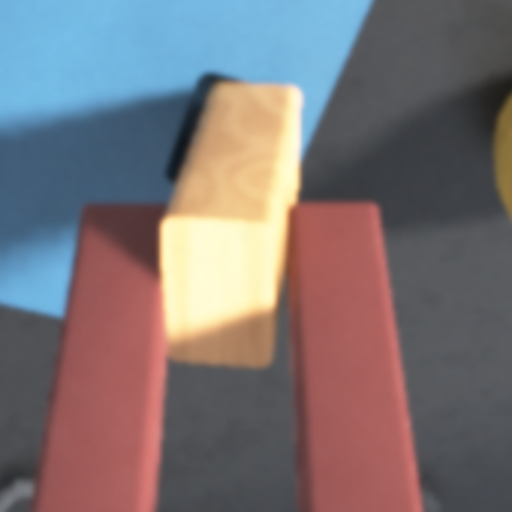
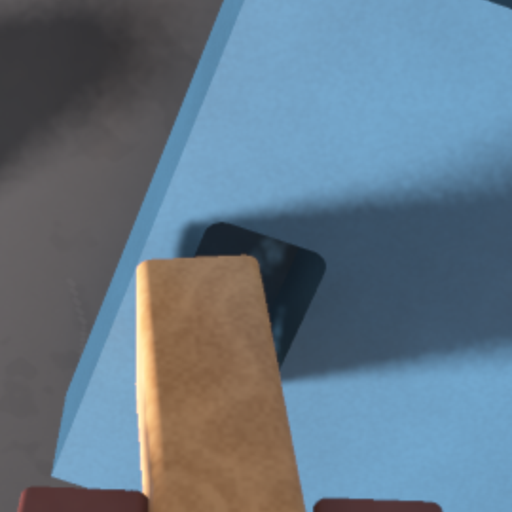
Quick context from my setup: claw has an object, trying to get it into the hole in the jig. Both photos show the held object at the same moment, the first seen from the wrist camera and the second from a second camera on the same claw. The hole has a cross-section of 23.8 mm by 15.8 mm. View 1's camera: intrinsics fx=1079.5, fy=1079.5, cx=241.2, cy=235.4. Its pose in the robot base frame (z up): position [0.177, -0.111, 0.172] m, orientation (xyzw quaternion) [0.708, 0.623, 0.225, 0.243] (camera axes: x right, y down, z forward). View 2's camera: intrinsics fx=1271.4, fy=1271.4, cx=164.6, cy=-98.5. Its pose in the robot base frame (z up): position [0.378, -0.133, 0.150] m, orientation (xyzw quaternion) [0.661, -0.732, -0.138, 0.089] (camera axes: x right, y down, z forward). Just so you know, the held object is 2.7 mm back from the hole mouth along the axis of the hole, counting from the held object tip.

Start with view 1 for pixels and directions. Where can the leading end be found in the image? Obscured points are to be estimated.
(254, 146)

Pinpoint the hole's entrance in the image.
(224, 138)

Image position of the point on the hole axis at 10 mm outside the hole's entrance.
(224, 172)

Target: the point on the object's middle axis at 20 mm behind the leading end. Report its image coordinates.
(241, 200)

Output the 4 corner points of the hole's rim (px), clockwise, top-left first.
(201, 68), (291, 94), (245, 202), (161, 180)

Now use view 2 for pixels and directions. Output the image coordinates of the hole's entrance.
(237, 314)

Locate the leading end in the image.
(195, 327)

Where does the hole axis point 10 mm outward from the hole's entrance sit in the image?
(237, 367)

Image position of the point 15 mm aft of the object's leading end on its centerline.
(208, 428)

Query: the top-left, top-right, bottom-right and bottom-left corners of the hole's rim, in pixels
(210, 217), (332, 257), (262, 406), (146, 368)

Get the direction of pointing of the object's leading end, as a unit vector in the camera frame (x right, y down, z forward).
[-0.07, -0.46, 0.88]

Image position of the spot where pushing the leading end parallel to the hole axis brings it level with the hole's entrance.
(196, 313)

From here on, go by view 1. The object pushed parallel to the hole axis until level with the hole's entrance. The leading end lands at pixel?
(254, 137)

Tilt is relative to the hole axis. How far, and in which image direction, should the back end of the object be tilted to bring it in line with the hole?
7° to the right

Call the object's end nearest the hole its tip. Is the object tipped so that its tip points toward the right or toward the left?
Its tip points toward the right.

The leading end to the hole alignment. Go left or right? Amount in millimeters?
5.1 mm left

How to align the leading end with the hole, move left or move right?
Left

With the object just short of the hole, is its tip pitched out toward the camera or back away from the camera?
Back away from the camera

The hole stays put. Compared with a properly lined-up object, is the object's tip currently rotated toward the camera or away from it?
The tip is rotated 9° away from the camera.

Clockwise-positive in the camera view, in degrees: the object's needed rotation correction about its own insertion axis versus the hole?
19°

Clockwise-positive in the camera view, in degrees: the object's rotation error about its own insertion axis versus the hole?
-19°
